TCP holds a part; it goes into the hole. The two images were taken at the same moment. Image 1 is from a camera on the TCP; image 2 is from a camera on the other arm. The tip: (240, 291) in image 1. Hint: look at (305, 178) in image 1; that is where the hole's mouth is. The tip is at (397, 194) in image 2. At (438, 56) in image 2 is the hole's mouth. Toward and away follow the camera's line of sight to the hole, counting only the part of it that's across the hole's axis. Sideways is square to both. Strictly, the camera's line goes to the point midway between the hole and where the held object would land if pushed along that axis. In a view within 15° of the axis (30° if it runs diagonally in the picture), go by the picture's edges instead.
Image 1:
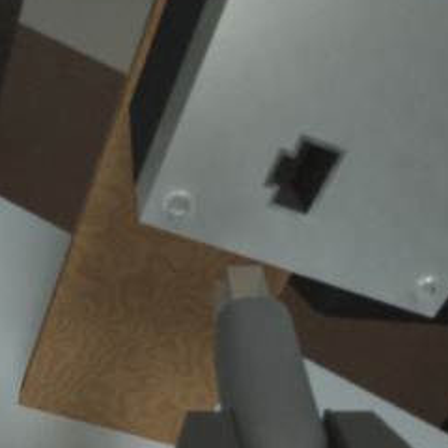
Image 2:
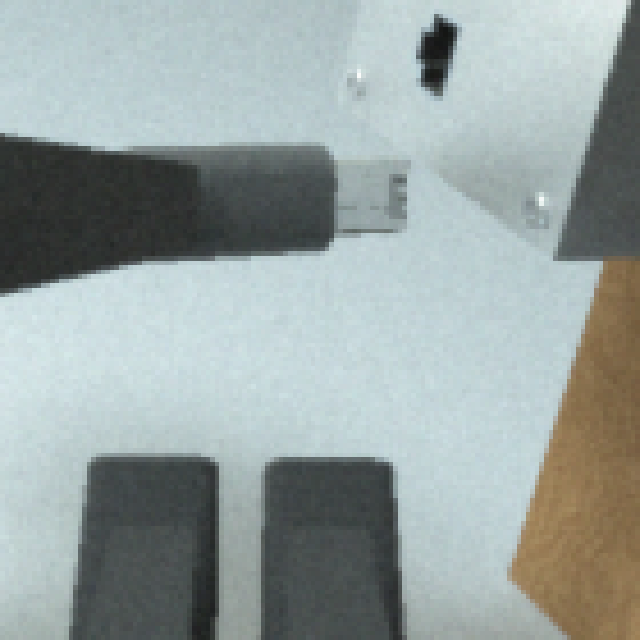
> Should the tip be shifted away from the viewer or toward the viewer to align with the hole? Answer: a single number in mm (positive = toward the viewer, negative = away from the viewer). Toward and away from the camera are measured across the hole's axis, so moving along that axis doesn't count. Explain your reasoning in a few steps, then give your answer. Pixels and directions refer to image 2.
Image 2: tip at (397, 194), hole at (438, 56)
Image 1: tip at (240, 291), hole at (305, 178)
Let g be the gap along the axis, d the offset away from image 2's camera, and s the offset downward in image 2
s ≈ 22.2 mm
In image 2 it looks 5.5 mm out along the axis: 0.81 g + 0.59 d - 0.03 s = 5.5
In image 1 it looks -20.6 mm across the axis (right is positive): -0.83 d - 0.56 s = -20.6
Solving: g = 0.4 mm, d = 9.8 mm
So: 9.8
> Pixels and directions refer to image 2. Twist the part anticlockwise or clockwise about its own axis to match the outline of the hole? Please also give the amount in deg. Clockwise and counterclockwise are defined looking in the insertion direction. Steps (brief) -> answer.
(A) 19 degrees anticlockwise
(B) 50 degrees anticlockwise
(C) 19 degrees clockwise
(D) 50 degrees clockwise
Across its tip, its midline runs from (396, 229) to (397, 158)
Matched to the hole, that would run from (390, 226) to (404, 161)
So it's rolled about 19° anticlockwise
So: C
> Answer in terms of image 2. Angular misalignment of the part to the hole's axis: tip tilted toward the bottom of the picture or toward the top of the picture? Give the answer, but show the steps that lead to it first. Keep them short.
Tip at (397, 194)
30 mm back along its center line: (233, 201)
If it were straight, that would be at (236, 195)
The difference has a component of 6.6 px toward the bottom of the picture
At about 6.49 px/mm, that's 6.6 / 6.49 = 1.0 mm
Its back end leans asin(1.0 / 30) = 2° that way, so its tip points toward the top of the picture
So: Up
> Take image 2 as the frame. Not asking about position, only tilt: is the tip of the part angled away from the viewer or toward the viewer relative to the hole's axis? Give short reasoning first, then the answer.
Tip at (397, 194)
30 mm back along its center line: (233, 201)
If it were straight, that would be at (236, 195)
The difference has a component of 3.2 px away from the viewer
At about 3.21 px/mm, that's 3.2 / 3.21 = 1.0 mm
Its back end leans asin(1.0 / 30) = 2° that way, so its tip points toward the viewer
So: Toward
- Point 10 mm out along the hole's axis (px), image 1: (318, 201)
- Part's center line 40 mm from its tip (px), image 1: (270, 433)
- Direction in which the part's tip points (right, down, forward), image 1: [0.03, -0.61, 0.79]
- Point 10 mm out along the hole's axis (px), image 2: (386, 53)
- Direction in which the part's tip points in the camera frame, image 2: [0.86, -0.05, 0.51]
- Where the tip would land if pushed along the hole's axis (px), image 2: (399, 194)
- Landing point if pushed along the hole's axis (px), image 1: (240, 290)
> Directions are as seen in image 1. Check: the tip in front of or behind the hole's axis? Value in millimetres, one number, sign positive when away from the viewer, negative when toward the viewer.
16.0
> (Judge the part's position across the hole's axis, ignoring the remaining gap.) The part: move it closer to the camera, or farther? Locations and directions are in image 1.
Closer
